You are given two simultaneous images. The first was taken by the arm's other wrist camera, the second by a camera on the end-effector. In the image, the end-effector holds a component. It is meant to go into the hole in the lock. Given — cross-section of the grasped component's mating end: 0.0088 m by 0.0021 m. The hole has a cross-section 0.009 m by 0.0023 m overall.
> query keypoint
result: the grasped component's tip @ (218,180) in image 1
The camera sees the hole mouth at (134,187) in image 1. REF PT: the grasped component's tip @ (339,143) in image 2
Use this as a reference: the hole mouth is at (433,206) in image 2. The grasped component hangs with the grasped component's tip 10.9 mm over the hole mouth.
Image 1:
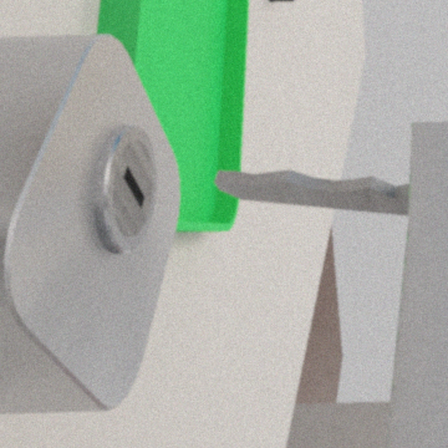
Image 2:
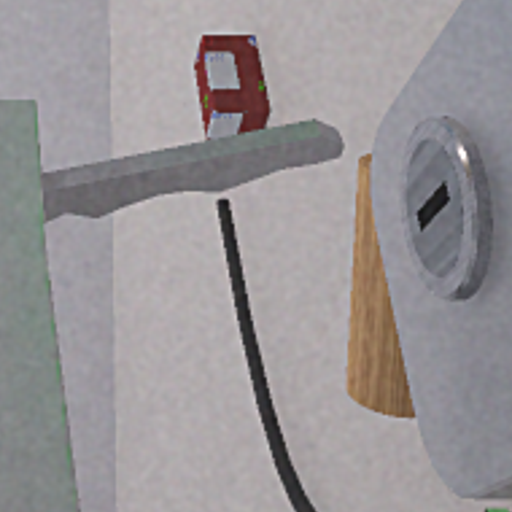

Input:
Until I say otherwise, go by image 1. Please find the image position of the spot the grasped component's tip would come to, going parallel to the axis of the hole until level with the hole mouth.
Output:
(152,181)
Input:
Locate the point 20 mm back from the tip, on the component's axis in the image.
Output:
(334,190)
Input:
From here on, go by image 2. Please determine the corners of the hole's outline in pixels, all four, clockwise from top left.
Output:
(445,179), (450,200), (421,232), (416,212)
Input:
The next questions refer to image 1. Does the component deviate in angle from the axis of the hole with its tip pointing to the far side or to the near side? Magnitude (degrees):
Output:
10 degrees to the far side
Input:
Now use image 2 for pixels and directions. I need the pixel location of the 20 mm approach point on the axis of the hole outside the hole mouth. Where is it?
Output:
(249,205)
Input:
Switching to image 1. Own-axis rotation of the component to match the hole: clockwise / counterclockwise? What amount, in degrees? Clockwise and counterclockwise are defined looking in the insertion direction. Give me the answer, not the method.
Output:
5 degrees clockwise
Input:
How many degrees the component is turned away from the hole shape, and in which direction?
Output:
5° counterclockwise
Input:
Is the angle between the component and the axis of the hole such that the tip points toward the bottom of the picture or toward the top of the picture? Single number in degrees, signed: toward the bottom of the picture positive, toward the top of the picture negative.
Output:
-6
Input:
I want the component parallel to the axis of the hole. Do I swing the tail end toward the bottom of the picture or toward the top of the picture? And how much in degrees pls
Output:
6 degrees up
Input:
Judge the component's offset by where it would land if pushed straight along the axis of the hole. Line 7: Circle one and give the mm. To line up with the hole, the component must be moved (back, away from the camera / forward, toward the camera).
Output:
Forward, toward the camera, 7.4 mm
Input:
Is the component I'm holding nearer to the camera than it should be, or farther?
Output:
It's farther than it should be.
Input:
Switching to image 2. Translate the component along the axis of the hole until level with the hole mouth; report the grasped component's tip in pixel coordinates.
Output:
(441,144)
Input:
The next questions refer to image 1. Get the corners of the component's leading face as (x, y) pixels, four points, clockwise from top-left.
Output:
(218,170), (223,178), (219,189), (214,182)
